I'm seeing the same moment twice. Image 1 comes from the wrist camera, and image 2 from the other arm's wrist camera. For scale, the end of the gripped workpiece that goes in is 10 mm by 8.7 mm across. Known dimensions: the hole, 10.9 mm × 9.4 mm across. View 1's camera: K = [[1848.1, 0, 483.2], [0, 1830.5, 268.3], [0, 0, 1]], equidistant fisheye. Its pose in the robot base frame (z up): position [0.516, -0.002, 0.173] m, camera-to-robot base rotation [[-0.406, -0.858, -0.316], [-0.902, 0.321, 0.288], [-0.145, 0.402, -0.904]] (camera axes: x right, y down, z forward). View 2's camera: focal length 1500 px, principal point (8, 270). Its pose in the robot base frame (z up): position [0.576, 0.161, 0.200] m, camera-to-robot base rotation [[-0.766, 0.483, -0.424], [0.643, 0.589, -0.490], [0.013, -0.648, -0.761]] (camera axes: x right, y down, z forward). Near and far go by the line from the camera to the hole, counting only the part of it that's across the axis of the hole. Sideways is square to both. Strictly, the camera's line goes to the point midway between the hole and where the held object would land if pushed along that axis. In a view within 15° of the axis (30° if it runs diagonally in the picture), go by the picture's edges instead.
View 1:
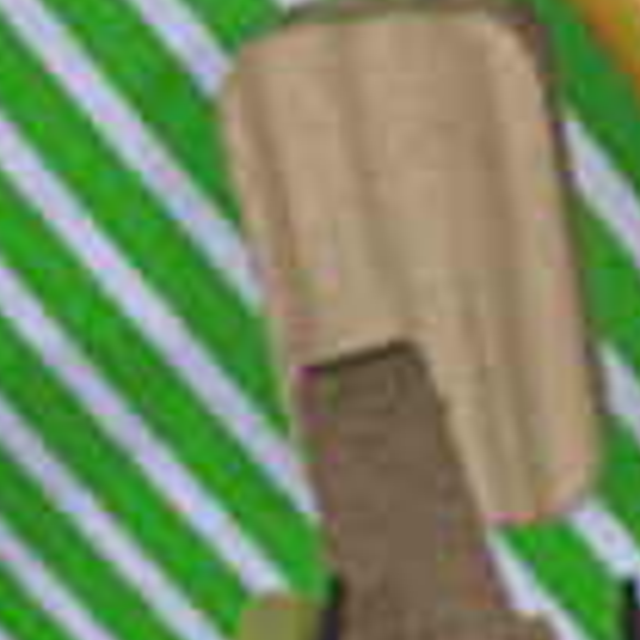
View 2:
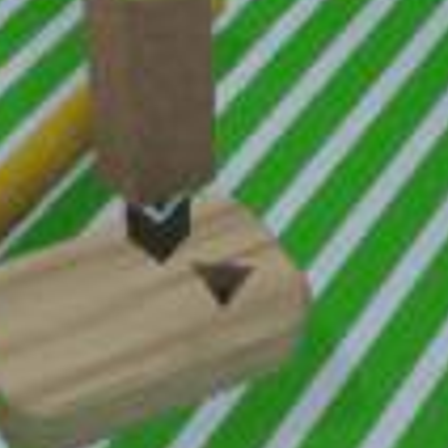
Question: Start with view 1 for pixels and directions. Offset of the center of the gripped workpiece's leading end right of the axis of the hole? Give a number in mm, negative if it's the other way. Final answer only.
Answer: -5.8
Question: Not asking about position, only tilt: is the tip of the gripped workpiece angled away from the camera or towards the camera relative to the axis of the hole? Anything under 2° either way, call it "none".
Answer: Away
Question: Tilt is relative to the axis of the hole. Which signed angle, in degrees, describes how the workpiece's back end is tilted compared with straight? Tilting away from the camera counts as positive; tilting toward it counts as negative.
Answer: -8.5°
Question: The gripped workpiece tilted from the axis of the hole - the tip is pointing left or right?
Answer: Left
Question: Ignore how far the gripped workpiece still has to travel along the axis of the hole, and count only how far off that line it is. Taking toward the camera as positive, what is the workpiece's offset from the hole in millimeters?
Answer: 11.2 mm
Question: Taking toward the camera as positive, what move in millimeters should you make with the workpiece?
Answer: -11.2 mm
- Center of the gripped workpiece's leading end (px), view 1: (361, 377)
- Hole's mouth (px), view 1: (405, 430)
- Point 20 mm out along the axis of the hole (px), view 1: (365, 534)
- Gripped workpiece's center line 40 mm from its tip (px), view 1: (425, 609)
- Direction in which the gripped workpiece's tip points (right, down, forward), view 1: [-0.17, -0.37, 0.91]
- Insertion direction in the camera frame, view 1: [0.15, -0.40, 0.90]
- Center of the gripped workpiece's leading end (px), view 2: (160, 246)
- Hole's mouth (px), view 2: (223, 277)
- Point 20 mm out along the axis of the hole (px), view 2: (239, 193)
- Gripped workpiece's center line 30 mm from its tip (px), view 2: (150, 69)
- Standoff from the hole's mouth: 13.0 mm
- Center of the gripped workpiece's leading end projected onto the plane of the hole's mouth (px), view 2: (153, 299)
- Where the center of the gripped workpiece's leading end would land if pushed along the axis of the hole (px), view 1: (388, 317)
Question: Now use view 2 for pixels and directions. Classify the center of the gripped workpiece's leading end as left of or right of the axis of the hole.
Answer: Left
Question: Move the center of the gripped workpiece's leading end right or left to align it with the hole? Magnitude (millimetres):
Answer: Right, 10.5 mm
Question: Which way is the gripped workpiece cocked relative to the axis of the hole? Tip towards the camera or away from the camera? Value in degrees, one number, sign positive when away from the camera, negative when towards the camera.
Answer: -15.7
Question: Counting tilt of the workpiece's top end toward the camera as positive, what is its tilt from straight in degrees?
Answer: -15.7°
